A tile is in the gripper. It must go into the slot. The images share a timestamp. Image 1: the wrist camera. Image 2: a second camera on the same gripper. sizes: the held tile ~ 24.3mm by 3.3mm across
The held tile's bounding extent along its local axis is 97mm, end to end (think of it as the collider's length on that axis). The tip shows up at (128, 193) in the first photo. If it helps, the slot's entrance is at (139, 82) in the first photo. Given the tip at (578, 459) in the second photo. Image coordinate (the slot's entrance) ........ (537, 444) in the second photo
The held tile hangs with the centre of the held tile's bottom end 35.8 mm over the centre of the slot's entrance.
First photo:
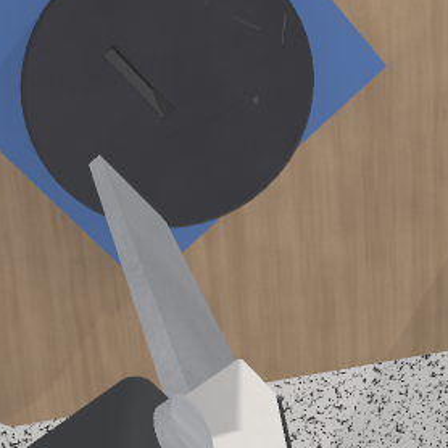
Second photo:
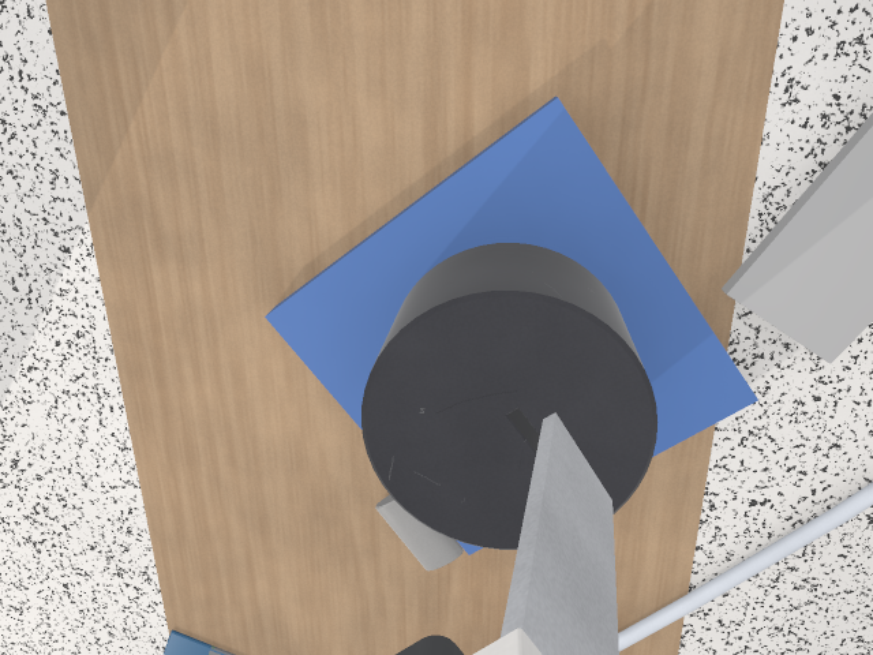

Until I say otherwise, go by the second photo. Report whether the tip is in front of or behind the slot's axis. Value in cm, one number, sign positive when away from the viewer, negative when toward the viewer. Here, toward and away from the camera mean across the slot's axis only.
-1.7
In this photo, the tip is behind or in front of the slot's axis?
in front
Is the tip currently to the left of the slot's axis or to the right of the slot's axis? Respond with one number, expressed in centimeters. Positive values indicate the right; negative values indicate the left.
1.0
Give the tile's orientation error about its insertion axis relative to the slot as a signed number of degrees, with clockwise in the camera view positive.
2°
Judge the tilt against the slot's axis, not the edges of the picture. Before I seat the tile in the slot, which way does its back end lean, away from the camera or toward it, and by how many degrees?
Toward the camera, by 7 degrees.
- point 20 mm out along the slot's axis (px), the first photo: (145, 98)
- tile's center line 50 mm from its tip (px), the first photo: (187, 332)
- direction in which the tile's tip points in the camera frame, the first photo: [-0.26, -0.26, 0.93]
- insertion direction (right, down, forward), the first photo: [-0.13, -0.17, 0.98]
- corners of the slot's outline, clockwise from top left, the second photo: (507, 415), (518, 409), (567, 472), (556, 478)
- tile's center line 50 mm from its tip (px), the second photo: (569, 601)
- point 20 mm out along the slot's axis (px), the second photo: (540, 484)
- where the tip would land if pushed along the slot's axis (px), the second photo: (566, 388)
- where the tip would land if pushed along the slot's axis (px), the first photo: (120, 147)
